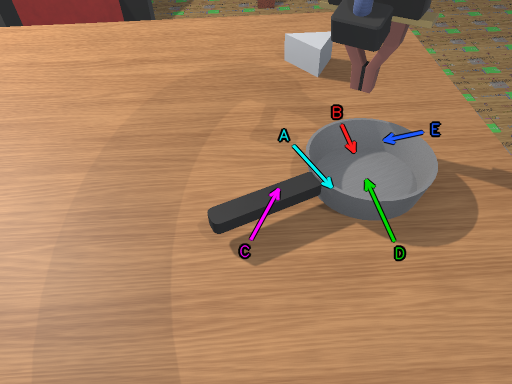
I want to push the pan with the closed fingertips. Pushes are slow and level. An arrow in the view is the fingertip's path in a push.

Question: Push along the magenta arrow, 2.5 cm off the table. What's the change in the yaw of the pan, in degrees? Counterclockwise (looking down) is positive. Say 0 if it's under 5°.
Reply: -17
